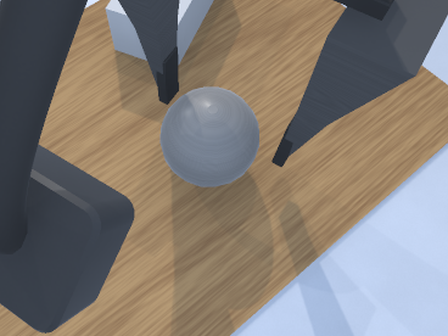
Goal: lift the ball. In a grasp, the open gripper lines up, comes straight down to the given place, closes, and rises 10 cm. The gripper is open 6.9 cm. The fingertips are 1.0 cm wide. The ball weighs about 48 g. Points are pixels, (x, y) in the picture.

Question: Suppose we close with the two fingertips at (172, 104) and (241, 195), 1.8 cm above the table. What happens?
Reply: It's held firmly, and lifts cleanly.
